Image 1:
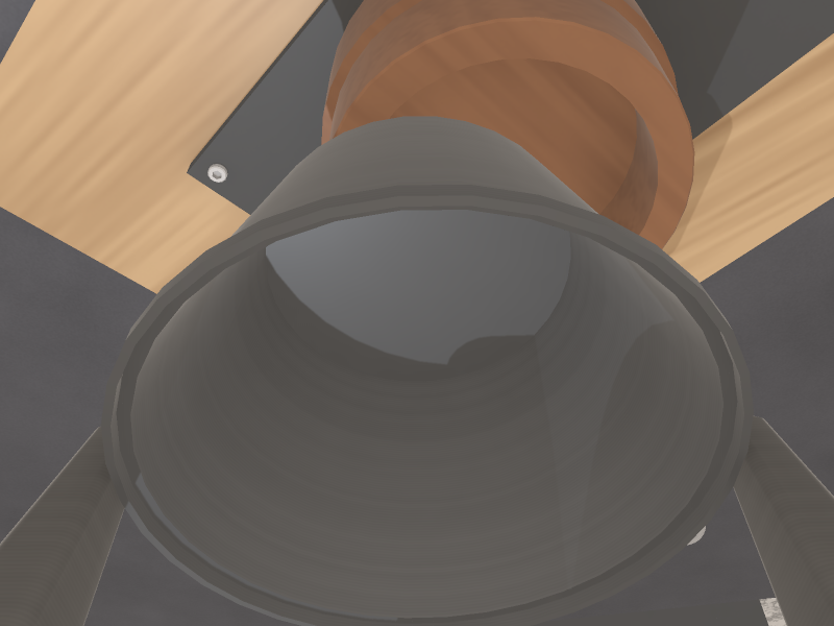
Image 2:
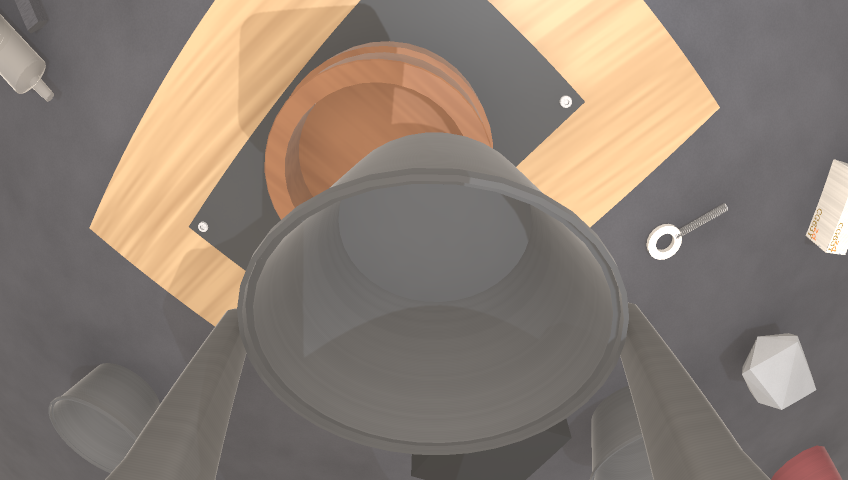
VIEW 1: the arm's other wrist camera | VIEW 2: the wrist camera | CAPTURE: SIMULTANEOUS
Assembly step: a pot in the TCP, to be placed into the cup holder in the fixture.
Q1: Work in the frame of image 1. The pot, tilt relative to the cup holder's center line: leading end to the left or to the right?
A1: Left
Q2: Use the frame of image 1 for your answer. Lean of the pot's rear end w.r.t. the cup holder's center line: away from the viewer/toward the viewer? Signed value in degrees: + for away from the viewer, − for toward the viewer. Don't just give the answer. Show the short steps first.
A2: Leading end at (418, 266)
30 mm back along its center line: (425, 394)
If it were straight, that would be at (420, 410)
The difference has a component of 14.7 px toward the viewer
At about 4.93 px/mm, that's 14.7 / 4.93 = 3.0 mm
Its rear end leans asin(3.0 / 30) = 6° that way, so its leading end points away from the viewer
=> -6
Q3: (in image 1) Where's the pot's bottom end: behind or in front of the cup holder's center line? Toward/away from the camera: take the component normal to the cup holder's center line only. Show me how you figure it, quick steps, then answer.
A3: Image 1: leading end at (418, 266), cup holder at (506, 201)
Image 2: leading end at (434, 226), cup holder at (376, 176)
Let g be the gap along the axis, d the offset away from image 1's camera, and s the offset to the right in image 1
s ≈ -16.5 mm
In image 1 it looks 7.6 mm out along the axis: 0.58 g + 0.81 d + 0.08 s = 7.6
In image 2 it looks 8.1 mm out along the axis: 0.37 g - 0.85 d + 0.38 s = 8.1
Solving: g = 24.2 mm, d = -6.4 mm
=> In front
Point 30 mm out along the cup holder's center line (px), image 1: (525, 308)
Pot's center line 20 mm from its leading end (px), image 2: (433, 275)
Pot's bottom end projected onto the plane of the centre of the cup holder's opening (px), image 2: (434, 190)
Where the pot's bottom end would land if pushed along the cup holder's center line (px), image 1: (417, 182)
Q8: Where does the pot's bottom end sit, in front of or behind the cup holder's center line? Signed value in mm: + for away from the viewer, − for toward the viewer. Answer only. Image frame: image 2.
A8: +2.0
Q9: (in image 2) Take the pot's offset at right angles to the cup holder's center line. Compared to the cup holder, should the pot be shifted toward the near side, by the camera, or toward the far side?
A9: Toward the near side, 2.0 mm.
